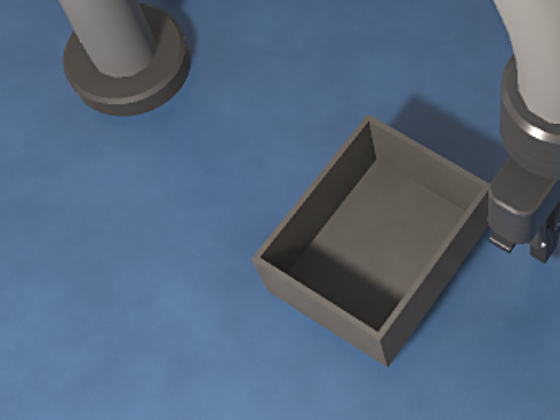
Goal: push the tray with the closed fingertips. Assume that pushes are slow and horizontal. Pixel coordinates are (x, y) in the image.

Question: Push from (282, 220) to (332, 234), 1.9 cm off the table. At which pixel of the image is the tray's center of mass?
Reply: (378, 243)

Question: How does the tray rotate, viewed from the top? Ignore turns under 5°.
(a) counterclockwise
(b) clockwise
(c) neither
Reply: c
